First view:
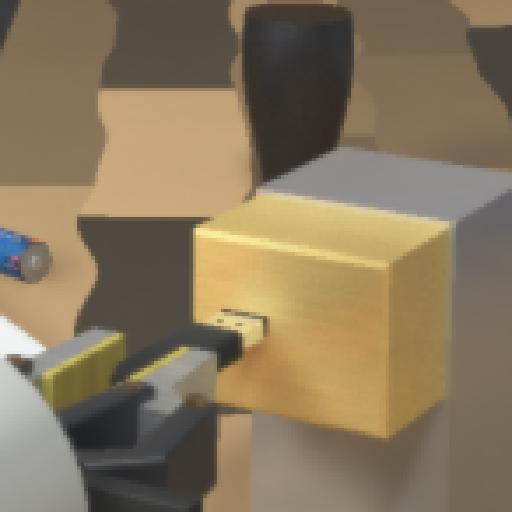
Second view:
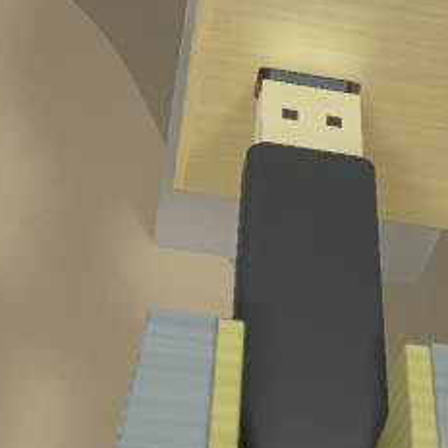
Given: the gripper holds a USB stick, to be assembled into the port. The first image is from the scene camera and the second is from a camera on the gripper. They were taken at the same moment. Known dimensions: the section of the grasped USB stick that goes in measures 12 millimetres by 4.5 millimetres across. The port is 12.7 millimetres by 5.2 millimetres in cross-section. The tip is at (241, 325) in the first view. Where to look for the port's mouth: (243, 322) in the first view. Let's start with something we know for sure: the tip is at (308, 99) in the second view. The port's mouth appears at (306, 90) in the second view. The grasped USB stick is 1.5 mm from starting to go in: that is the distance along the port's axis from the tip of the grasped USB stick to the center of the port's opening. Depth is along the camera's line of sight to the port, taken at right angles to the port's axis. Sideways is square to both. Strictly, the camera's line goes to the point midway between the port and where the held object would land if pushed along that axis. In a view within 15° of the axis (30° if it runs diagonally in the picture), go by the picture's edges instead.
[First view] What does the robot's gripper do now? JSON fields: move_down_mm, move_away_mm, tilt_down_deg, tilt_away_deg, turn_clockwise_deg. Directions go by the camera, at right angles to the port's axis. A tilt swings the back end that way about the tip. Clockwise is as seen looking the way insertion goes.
{"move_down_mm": -0.2, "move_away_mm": 0.1, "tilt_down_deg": 0, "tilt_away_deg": 0, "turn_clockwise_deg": 0}
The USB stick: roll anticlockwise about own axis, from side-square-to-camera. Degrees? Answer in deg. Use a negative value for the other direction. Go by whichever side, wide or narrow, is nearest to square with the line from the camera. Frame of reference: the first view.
-36
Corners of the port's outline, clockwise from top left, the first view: (220, 307), (267, 316), (267, 337), (220, 328)
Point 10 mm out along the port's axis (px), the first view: (223, 334)
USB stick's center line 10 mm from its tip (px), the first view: (220, 337)
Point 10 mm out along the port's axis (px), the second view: (306, 147)
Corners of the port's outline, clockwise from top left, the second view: (259, 65), (362, 83), (351, 114), (252, 98)
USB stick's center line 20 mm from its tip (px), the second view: (307, 221)
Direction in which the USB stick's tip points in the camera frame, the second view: [0.01, -0.75, 0.66]
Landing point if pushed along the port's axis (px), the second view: (308, 91)
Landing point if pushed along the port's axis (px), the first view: (244, 323)
